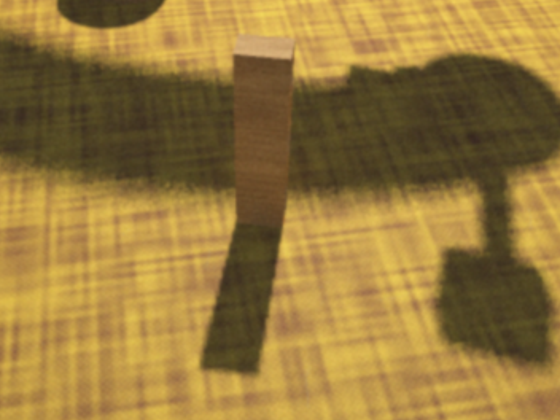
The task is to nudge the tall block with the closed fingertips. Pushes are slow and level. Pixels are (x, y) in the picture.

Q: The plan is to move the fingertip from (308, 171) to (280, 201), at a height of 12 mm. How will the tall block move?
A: It slides, and turns clockwise by about 55° (seen from above).
